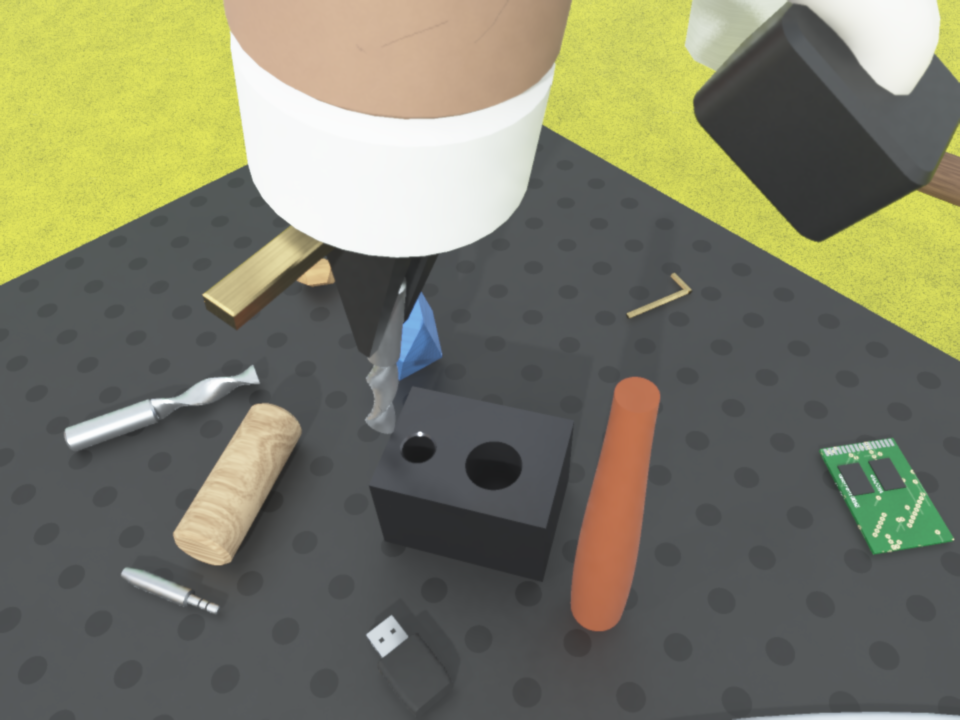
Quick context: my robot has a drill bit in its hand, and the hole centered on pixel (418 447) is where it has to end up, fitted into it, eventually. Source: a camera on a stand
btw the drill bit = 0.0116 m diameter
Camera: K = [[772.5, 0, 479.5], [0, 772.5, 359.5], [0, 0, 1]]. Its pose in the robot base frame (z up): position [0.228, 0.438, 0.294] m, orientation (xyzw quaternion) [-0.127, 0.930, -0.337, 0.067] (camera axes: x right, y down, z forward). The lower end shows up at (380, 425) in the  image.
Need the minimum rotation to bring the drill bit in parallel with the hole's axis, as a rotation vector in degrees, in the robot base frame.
[2, 11, 0]
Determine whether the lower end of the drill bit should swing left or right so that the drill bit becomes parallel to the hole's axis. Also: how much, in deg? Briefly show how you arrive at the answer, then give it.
Lower end at (380, 425)
50 mm back along its center line: (383, 352)
If it were straight, that would be at (360, 341)
The difference has a component of 20.8 px right
At about 2.96 px/mm, that's 20.8 / 2.96 = 7.0 mm
Its tail end leans asin(7.0 / 50) = 8° that way, so its lower end points left
=> right, 8°
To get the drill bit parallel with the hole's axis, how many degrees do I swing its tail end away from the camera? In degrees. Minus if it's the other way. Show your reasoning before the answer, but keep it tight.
Lower end at (380, 425)
50 mm back along its center line: (383, 352)
If it were straight, that would be at (360, 341)
The difference has a component of 14.0 px closer to the camera
At about 2.17 px/mm, that's 14.0 / 2.17 = 6.5 mm
Its tail end leans asin(6.5 / 50) = 7° that way, so its lower end points farther from the camera
=> 7
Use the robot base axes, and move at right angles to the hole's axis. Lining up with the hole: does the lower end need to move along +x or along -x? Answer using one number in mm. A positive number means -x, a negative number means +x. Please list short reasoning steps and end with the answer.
Move right ≈ 12.7 mm, along [-0.87, -0.50, 0.00]
Move farther from the camera ≈ -12.2 mm, along [0.50, -0.87, 0.00]
x: 12.7 × -0.87 + -12.2 × 0.5 = -17.1 mm
=> 17.1
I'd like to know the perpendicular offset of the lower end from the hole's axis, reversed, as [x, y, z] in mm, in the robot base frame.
[-17.1, 4.3, 0.0]
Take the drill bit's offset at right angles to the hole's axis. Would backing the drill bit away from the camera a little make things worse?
Yes
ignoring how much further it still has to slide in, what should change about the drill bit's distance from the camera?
make it closer
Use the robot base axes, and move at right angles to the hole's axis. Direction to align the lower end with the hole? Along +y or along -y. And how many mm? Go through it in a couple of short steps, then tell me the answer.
Move right ≈ 12.7 mm, along [-0.87, -0.50, 0.00]
Move farther from the camera ≈ -12.2 mm, along [0.50, -0.87, 0.00]
y: 12.7 × -0.5 + -12.2 × -0.87 = 4.3 mm
=> +y, 4.3 mm
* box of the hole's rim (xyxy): [401, 434, 434, 461]
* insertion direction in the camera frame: [0.04, 0.64, 0.76]
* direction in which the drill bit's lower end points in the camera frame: [-0.13, 0.57, 0.81]
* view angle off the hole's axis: 34°
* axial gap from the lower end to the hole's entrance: 2.7 mm
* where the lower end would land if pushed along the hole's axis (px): (381, 429)
